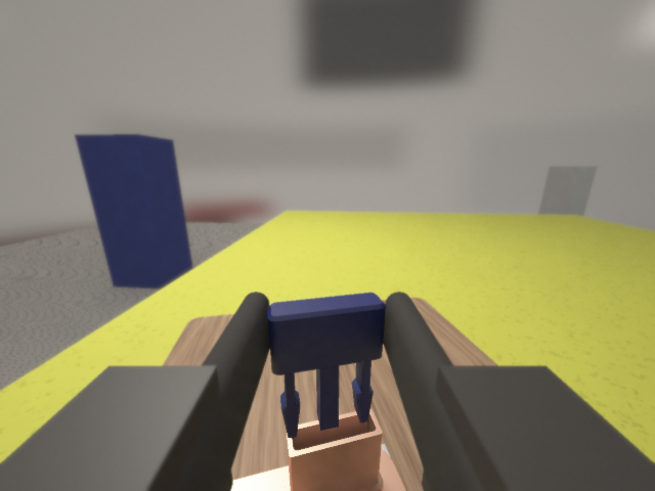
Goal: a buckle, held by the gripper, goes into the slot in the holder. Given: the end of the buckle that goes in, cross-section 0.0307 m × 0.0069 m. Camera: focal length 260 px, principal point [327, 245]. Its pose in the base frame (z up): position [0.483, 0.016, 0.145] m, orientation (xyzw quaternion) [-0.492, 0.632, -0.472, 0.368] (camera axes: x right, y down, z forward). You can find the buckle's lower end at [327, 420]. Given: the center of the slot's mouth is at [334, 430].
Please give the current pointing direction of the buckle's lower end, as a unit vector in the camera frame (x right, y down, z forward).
[0.00, 0.96, 0.28]
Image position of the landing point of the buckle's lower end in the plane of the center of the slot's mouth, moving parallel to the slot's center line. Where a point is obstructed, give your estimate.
[327, 444]
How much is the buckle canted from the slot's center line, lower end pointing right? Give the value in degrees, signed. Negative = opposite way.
0.0
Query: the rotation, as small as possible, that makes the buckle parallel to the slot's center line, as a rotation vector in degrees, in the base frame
[0, 0, 0]
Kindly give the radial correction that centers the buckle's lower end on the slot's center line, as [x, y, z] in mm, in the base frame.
[4.5, -3.7, 0.0]
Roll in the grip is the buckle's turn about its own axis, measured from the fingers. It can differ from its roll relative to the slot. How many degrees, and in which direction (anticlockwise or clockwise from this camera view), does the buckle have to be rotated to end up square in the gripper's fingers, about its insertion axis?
12.6°, clockwise
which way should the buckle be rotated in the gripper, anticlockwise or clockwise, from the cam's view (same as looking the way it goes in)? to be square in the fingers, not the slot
clockwise
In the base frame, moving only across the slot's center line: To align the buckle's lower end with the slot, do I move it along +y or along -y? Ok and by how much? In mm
-y, 3.7 mm
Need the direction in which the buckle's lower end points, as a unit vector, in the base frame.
[0.00, 0.00, -1.00]
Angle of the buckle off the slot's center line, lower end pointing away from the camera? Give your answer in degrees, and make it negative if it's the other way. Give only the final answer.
0.0
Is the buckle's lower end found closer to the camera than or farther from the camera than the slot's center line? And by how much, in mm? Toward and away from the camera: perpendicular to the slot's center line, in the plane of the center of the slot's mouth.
Closer, 5.3 mm
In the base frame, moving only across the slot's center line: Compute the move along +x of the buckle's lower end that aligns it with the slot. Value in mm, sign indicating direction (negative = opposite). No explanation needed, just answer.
4.5
